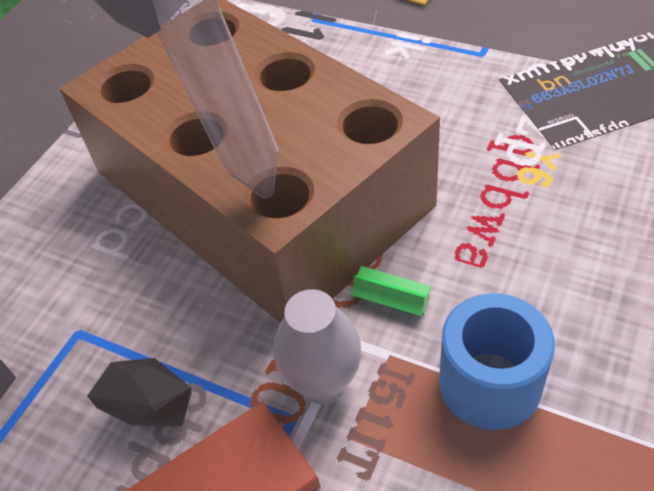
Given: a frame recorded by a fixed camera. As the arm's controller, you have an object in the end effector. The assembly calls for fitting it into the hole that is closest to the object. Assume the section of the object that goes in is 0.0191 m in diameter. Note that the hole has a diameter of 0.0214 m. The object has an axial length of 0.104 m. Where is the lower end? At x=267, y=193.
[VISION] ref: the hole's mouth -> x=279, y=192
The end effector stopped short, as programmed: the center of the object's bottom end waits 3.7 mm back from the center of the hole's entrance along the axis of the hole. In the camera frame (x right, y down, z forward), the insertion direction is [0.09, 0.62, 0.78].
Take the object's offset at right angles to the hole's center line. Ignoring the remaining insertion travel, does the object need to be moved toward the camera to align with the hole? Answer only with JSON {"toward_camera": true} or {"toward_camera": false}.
{"toward_camera": false}

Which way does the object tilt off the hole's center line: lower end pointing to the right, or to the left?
right

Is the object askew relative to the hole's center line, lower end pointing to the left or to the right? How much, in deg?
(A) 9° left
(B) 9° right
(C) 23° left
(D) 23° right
B

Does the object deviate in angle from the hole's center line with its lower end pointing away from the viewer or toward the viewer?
toward

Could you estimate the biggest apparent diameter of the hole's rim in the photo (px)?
60

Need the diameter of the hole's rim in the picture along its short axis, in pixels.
43

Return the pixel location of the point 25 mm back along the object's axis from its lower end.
x=243, y=140

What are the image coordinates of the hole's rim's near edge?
x=283, y=213

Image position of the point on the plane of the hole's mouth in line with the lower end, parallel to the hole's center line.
x=268, y=200

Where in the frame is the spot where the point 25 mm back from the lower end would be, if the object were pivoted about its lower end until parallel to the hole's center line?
x=255, y=141

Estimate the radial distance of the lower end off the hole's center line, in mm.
5.2
